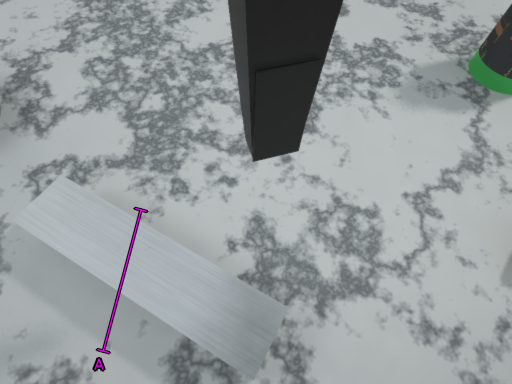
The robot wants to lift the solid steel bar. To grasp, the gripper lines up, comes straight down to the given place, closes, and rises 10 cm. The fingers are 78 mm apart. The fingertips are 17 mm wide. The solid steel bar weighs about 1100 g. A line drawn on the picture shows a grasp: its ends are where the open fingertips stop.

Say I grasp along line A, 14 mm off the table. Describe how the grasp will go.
It swings in the fingers, since they grip too far from its center of mass.
